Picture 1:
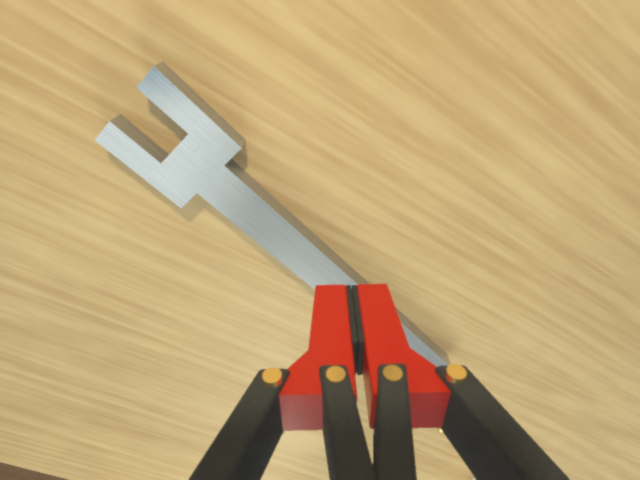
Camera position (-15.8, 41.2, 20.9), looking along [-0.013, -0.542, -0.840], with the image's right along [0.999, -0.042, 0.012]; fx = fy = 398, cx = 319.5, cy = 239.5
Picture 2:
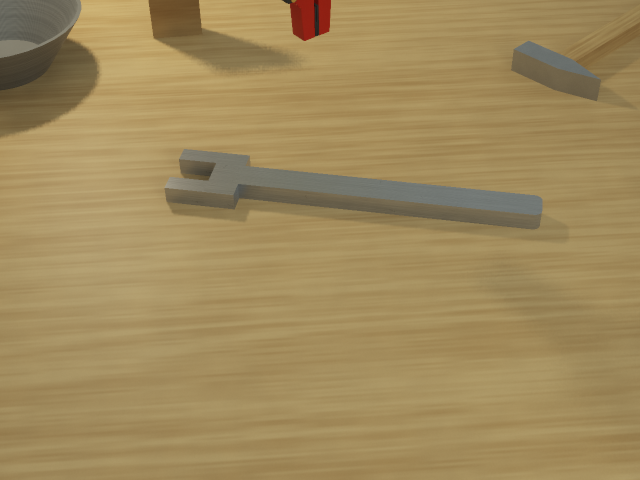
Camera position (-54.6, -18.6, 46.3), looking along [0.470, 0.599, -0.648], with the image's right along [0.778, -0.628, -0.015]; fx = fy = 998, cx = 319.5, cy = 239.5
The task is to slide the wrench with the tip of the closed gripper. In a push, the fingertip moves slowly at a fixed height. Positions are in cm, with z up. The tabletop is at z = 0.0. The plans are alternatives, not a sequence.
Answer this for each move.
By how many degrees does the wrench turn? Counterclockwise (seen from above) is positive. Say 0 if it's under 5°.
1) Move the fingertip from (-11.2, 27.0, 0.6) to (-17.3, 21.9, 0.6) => -25
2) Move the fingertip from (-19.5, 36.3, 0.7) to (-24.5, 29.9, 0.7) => 26
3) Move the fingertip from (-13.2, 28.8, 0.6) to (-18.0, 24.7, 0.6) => -20
